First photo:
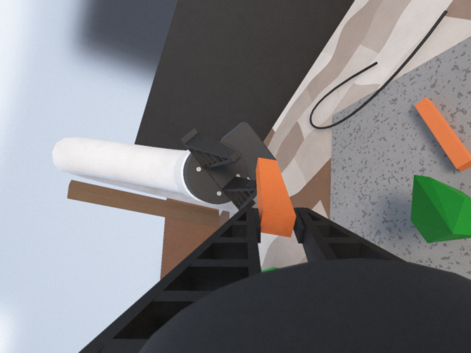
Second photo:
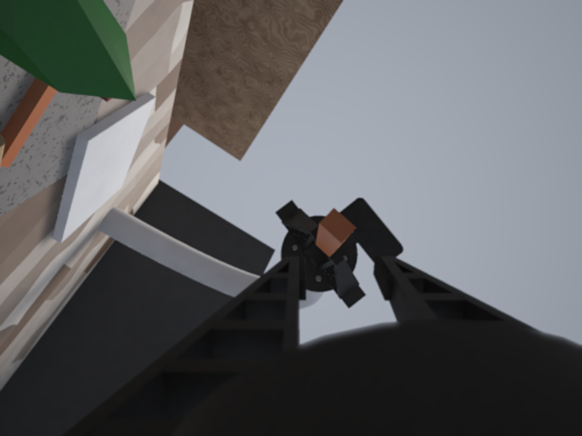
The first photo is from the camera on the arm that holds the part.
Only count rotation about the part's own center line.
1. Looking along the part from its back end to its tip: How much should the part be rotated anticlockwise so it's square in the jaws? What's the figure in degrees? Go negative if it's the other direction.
+9
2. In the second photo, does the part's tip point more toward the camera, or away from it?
toward
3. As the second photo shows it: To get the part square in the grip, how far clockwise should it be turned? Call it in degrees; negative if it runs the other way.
+9
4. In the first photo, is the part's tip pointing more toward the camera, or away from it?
away
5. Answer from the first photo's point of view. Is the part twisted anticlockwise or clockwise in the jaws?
clockwise
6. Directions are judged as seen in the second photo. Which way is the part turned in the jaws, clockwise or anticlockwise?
anticlockwise
